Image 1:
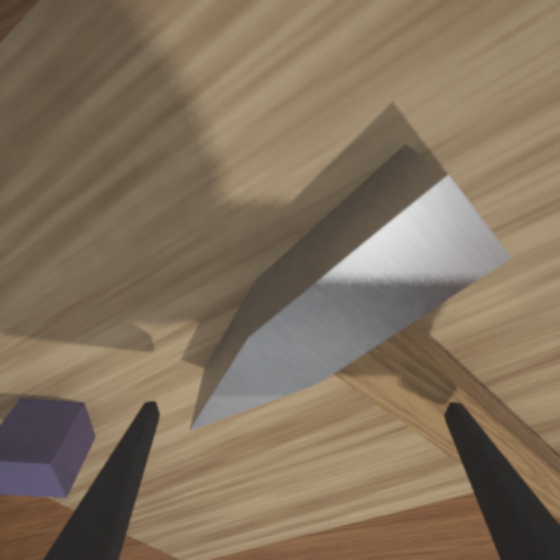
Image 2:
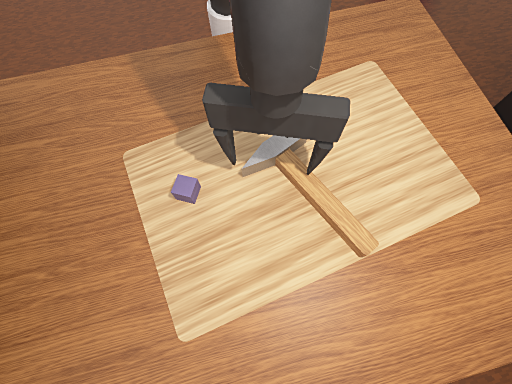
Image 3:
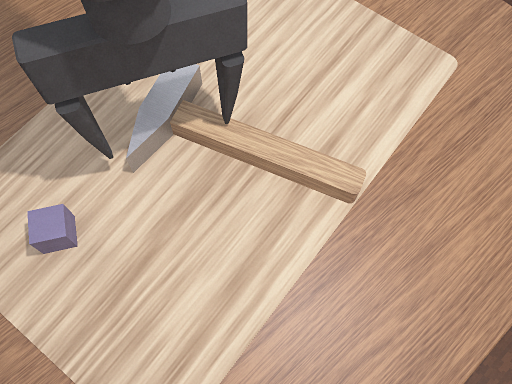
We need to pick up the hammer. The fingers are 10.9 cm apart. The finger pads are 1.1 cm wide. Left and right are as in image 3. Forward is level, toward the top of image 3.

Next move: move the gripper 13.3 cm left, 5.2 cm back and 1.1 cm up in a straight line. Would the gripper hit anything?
No
